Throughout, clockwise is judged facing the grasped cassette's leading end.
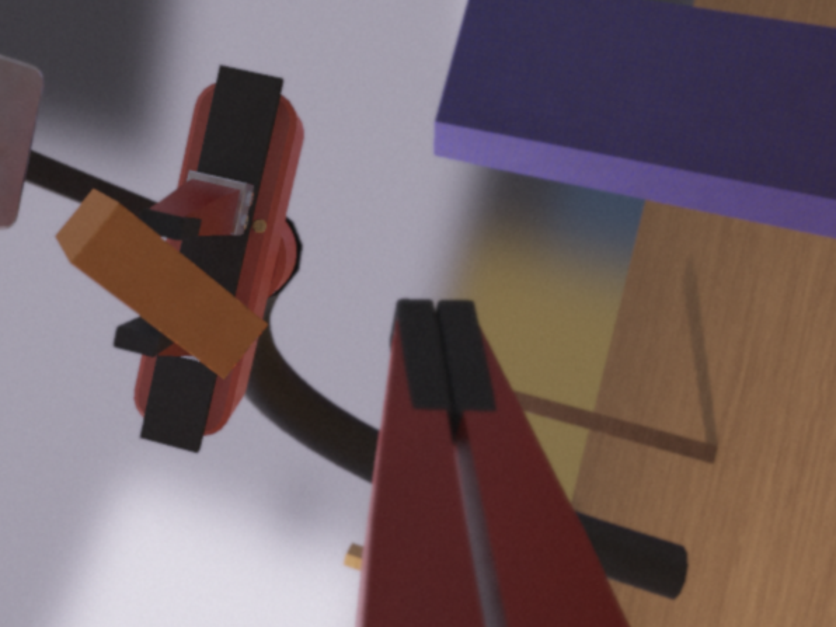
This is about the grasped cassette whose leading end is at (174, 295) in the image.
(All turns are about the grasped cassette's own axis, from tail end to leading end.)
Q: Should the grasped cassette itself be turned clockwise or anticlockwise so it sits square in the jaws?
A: Anticlockwise
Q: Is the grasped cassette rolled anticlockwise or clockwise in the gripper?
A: Clockwise
